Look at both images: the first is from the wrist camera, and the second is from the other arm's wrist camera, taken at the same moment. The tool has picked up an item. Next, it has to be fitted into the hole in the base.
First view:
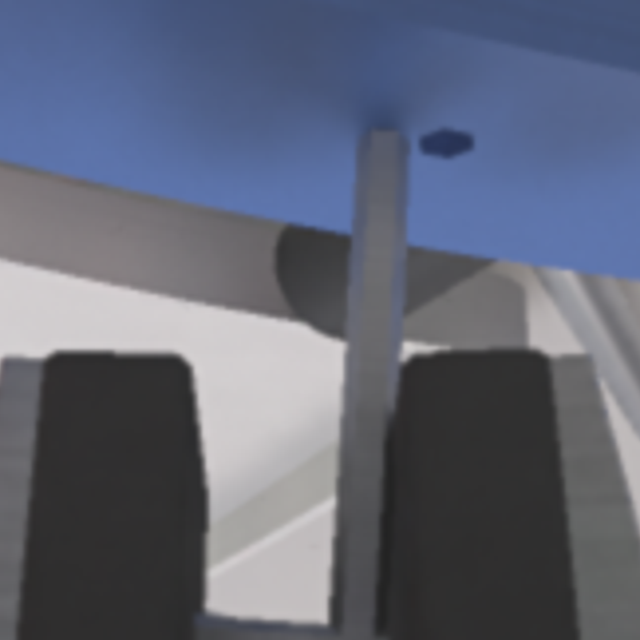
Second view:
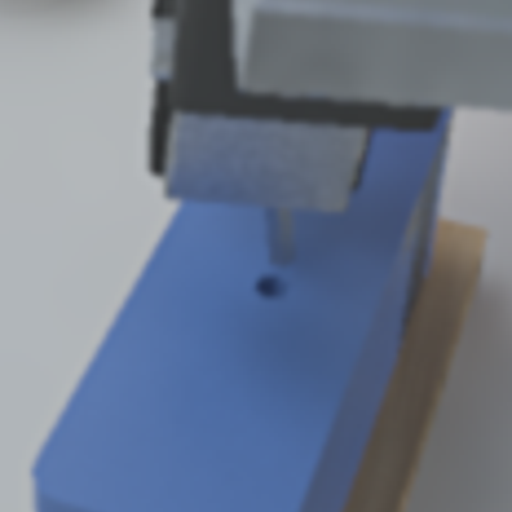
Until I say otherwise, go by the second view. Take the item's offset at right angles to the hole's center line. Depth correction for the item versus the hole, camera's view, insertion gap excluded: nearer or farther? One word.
nearer
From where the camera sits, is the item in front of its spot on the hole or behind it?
behind
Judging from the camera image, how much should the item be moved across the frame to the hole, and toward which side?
0.9 mm toward the left
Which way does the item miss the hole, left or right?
right
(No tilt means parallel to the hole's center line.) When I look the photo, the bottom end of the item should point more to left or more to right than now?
left
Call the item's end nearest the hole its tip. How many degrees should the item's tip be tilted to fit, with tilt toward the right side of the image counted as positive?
-7°
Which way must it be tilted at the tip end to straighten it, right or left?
left
